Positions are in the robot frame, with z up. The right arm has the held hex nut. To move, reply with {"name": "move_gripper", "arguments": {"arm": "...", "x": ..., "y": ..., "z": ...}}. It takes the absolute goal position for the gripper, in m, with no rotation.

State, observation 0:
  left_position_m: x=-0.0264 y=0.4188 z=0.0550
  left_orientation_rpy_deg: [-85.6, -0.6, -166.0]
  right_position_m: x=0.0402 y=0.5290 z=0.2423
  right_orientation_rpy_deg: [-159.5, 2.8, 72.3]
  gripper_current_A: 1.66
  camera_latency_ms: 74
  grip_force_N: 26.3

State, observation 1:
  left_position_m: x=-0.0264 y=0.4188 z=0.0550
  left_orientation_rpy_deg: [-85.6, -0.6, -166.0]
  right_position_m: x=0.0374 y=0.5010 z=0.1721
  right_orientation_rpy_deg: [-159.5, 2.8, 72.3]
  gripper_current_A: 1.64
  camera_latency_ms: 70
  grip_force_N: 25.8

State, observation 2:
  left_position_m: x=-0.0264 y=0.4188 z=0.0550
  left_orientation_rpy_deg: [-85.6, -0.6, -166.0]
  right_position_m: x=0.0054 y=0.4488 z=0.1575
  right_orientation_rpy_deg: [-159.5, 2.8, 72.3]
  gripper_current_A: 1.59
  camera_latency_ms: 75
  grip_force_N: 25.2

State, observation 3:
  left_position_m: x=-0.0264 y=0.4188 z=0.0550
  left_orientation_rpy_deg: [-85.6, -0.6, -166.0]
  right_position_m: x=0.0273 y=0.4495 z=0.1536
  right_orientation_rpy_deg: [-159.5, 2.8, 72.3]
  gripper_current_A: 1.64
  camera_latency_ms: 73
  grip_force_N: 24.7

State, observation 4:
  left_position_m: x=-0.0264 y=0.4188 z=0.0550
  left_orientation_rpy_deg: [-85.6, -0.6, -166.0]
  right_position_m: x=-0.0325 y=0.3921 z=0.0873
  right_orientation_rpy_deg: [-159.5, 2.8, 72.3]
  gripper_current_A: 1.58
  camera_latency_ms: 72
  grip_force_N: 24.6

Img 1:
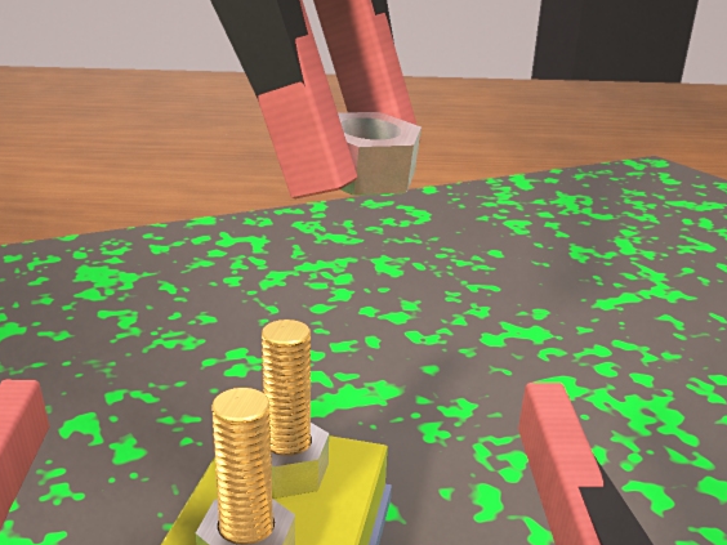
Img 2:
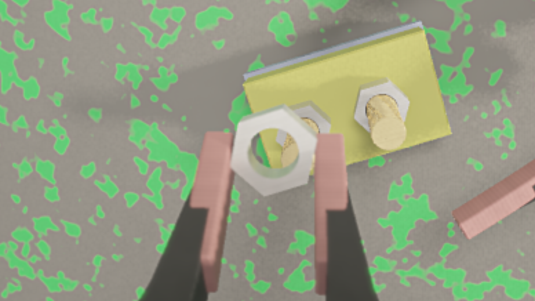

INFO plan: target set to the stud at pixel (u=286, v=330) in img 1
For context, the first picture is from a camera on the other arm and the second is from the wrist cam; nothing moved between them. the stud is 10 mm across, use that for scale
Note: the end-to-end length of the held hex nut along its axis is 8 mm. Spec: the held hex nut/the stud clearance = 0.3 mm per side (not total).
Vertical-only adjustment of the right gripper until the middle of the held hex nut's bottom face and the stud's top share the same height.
{"name": "move_gripper", "arguments": {"arm": "right", "x": -0.0325, "y": 0.3921, "z": 0.0537}}
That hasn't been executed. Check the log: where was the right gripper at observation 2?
x=0.0054 y=0.4488 z=0.1575
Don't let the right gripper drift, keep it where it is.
{"name": "move_gripper", "arguments": {"arm": "right", "x": -0.0325, "y": 0.3921, "z": 0.0873}}
